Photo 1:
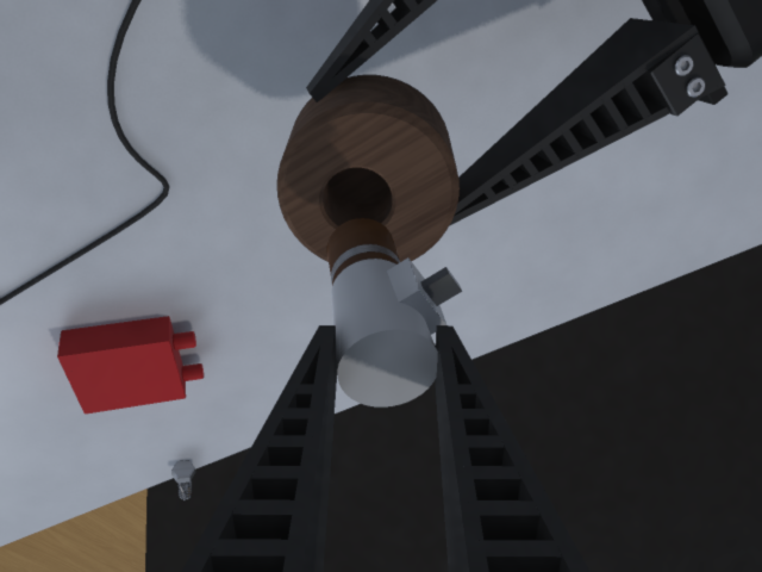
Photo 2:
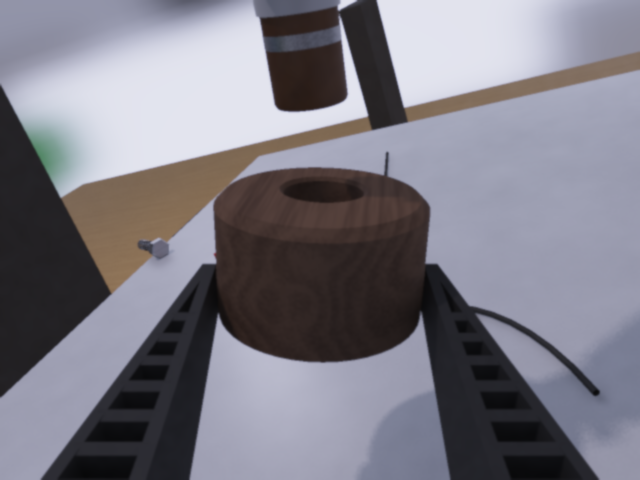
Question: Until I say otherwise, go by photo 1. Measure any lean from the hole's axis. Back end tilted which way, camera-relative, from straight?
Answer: Away from the camera.
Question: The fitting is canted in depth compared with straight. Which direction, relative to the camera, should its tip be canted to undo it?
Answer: Away from the camera
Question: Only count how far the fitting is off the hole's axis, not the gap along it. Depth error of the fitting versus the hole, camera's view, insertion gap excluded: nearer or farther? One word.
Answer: farther
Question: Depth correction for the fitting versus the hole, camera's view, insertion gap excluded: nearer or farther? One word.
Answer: nearer
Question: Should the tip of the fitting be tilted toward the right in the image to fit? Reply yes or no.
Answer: yes
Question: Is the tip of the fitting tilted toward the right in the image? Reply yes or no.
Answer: no
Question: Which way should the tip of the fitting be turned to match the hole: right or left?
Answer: Right
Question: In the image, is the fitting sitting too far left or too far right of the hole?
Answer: Right
